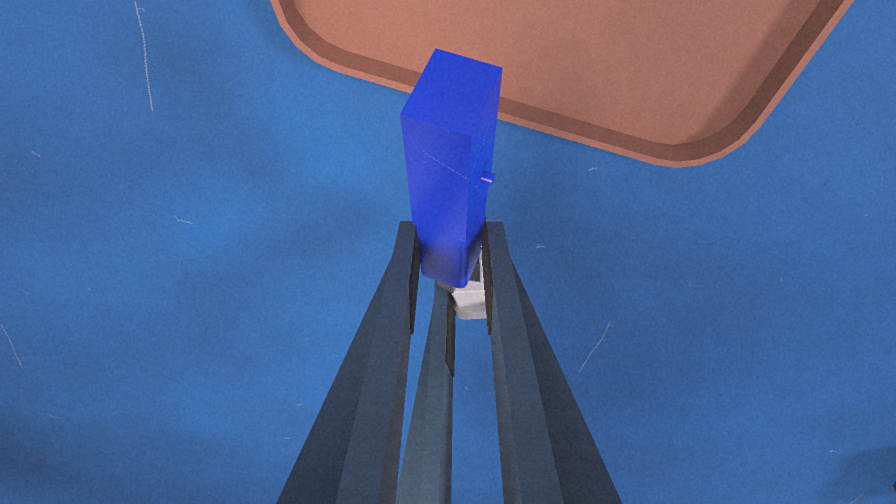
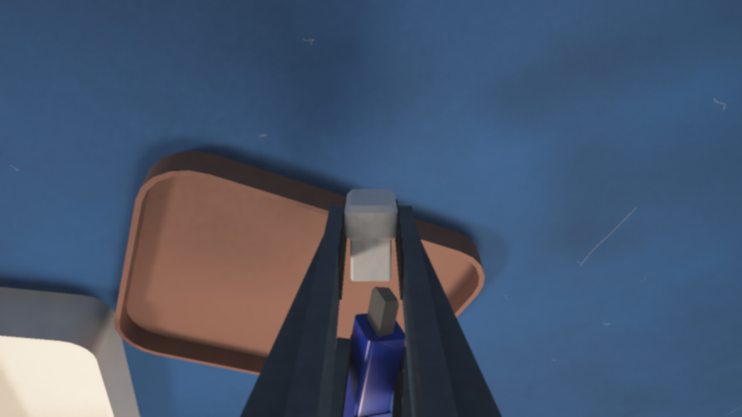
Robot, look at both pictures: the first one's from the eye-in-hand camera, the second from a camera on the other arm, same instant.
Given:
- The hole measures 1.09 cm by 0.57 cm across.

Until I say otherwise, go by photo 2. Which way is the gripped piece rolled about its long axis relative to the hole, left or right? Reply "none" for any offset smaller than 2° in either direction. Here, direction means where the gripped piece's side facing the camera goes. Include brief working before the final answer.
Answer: Across its tip, its midline runs from [380, 294] to [393, 293]
Matched to the hole, that would run from [379, 292] to [393, 294]
So it's rolled about 21° right
So: Right
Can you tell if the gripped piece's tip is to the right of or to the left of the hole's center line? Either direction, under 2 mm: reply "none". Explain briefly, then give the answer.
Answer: Tip at [386, 293], hole at [370, 268]
Gap along the axis ≈ 5.6 mm
Pushed straight in, it lands at [387, 277]
Its miss has a component of 16.0 px right
Scale that way ≈ 3.21 px/mm
Offset = 16.0 / 3.21 = 5.0 mm
So: Right
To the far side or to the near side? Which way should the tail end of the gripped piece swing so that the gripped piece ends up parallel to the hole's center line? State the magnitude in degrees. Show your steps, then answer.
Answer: Tip at [386, 293]
30 mm back along its center line: [370, 371]
If it were straight, that would be at [385, 375]
The difference has a component of 2.7 px to the far side
At about 1.9 px/mm, that's 2.7 / 1.9 = 1.4 mm
Its tail end leans asin(1.4 / 30) = 3° that way, so its tip points to the near side
So: Near side, 3°
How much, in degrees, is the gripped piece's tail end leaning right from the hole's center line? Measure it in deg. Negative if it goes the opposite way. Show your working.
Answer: Tip at [386, 293]
30 mm back along its center line: [370, 371]
If it were straight, that would be at [385, 375]
The difference has a component of 15.1 px left
At about 3.03 px/mm, that's 15.1 / 3.03 = 5.0 mm
Its tail end leans asin(5.0 / 30) = 10° that way, so its tip points right
So: -10
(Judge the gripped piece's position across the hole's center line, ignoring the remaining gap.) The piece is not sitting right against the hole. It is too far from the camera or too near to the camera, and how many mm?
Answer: Too near to the camera, by 5.9 mm.
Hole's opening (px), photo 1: [470, 264]
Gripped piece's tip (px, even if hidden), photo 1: [451, 277]
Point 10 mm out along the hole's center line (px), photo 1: [465, 251]
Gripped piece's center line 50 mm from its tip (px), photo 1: [451, 183]
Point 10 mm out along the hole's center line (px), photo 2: [370, 297]
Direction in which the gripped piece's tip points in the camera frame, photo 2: [0.16, -0.92, -0.36]
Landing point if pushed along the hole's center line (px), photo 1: [454, 283]
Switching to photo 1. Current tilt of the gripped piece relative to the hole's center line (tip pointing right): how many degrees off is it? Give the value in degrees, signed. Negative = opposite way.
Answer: -10
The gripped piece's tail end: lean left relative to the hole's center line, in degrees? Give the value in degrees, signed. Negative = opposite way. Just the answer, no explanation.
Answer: -10
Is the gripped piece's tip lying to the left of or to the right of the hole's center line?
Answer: Left
